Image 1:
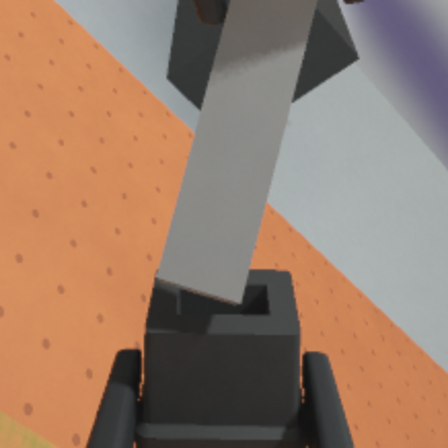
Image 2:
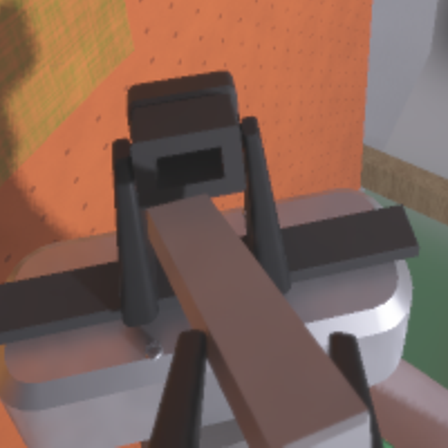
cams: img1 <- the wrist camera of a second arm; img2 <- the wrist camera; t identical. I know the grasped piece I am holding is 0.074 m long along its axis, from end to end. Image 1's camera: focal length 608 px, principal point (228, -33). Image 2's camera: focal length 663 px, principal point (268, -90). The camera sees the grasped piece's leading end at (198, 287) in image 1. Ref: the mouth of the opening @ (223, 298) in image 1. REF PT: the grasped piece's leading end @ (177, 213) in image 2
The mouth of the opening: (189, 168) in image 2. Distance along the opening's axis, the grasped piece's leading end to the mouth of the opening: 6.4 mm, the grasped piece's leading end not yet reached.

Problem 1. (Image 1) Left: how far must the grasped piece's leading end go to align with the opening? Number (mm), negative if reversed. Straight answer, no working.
-4.2
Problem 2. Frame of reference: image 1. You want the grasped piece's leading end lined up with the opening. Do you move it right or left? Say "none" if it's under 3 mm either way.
right
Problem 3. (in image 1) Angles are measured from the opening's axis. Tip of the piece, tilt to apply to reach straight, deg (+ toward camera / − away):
-11°
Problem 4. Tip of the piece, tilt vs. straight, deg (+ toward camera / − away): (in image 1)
11°
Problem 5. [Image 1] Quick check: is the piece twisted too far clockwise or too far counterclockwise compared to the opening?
clockwise
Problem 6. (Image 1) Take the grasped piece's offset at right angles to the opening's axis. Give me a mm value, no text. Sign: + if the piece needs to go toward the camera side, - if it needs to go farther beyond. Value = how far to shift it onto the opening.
-6.8
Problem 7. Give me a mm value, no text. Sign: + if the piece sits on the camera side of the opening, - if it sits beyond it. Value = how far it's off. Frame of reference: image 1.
6.8
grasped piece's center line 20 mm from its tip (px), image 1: (229, 168)
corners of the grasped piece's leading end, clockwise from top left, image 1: (165, 270), (236, 292), (234, 305), (160, 282)
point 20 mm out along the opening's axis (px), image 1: (224, 190)
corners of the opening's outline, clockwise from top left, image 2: (153, 158), (221, 146), (225, 178), (157, 190)
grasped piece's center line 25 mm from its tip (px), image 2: (210, 268)
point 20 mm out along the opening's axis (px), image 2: (195, 225)
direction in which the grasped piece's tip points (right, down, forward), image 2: [-0.39, -0.01, 0.92]
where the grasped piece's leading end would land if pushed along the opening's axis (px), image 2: (176, 195)
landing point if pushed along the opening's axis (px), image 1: (198, 323)
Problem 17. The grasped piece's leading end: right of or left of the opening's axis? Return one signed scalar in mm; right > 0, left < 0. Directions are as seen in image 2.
-3.8
